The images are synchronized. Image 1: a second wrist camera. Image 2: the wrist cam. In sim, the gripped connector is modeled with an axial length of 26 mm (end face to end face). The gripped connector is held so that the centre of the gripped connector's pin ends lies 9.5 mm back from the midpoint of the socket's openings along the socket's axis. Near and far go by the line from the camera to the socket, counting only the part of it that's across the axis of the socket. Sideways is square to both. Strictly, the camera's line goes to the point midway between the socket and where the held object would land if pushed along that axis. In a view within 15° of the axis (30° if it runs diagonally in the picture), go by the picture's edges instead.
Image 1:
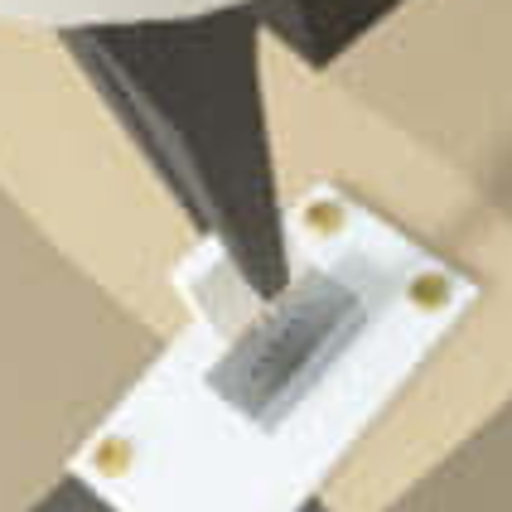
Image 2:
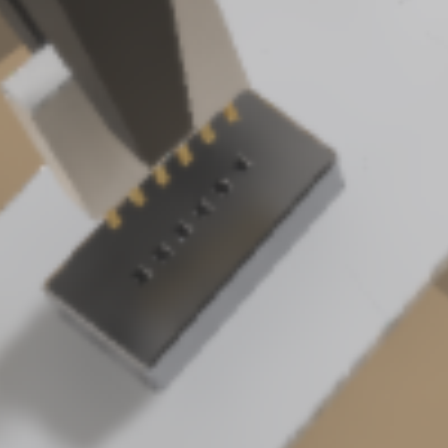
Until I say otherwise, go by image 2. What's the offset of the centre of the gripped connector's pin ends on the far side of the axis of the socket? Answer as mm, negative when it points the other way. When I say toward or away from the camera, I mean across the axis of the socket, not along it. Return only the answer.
+0.7
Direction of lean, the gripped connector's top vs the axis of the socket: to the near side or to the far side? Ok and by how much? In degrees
2° to the far side
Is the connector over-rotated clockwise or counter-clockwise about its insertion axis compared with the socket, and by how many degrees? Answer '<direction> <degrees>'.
clockwise 6
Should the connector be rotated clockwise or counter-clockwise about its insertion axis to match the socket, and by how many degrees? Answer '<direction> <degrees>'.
counter-clockwise 6
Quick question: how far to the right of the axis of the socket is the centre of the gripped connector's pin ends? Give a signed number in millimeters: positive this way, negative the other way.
+0.3
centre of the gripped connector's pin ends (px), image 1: (265,318)
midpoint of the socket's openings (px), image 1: (281,339)
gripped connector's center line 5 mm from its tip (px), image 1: (258,304)
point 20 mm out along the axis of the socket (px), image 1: (248,282)
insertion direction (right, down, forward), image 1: [0.04, 0.43, 0.90]
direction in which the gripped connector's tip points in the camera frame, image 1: [0.00, 0.41, 0.91]
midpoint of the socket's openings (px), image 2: (191,220)
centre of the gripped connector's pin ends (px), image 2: (174,169)
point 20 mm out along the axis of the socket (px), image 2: (152,128)
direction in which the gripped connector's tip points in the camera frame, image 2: [0.00, 0.41, 0.91]
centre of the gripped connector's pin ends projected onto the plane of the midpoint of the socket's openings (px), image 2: (192,211)
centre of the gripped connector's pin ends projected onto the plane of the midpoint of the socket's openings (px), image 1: (281,343)
